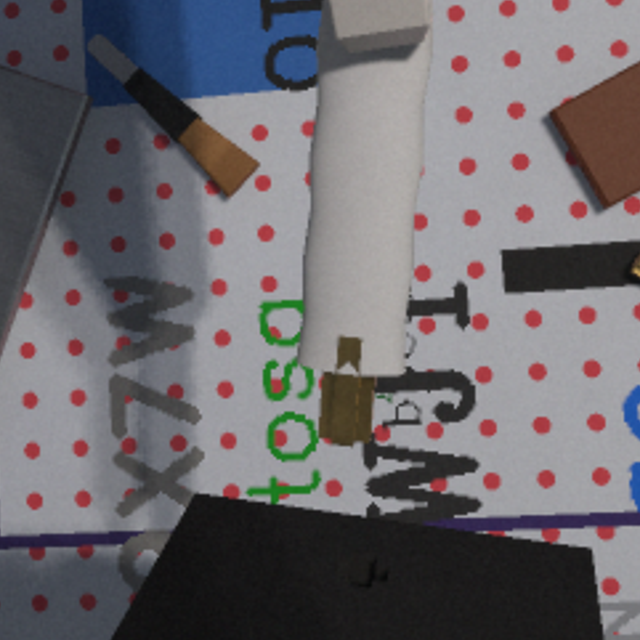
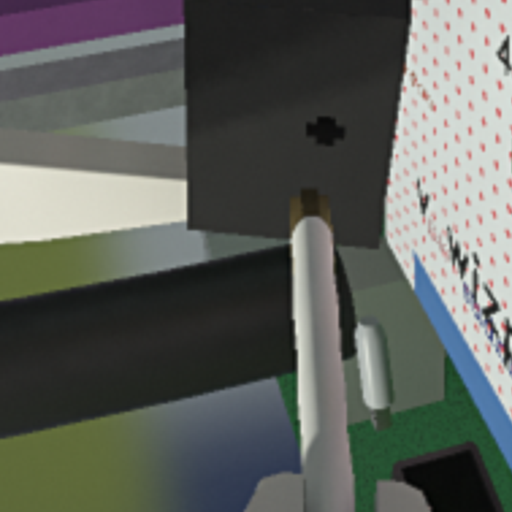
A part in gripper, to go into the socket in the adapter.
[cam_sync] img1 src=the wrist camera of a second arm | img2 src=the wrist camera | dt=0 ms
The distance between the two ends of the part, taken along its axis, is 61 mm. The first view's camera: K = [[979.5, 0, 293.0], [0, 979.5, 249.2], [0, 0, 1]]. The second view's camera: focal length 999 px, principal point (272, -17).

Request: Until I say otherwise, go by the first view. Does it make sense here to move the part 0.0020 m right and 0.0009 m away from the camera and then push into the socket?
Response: No. Tilt the part's tail end 7° towards the camera, pivoting on its tip. Twist it 3° clockwise, as seen from its tail end. Then make that move, and slide it straight in.

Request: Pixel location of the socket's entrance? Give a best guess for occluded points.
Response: (361, 569)

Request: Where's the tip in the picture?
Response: (344, 436)

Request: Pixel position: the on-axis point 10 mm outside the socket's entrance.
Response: (367, 466)

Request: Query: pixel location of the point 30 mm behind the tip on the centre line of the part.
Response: (373, 62)

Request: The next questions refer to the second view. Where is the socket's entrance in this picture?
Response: (325, 131)

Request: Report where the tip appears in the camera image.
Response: (309, 201)

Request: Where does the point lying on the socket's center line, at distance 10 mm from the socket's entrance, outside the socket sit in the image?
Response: (320, 192)

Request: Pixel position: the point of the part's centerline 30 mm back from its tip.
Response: (327, 474)

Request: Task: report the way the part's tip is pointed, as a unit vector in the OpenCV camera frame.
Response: [-0.02, -0.58, 0.82]

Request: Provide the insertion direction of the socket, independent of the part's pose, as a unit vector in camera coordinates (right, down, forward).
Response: [0.10, -0.56, 0.82]

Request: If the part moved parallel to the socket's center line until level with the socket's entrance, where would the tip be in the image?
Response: (317, 118)

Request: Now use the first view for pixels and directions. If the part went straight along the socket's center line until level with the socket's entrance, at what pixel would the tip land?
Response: (338, 574)
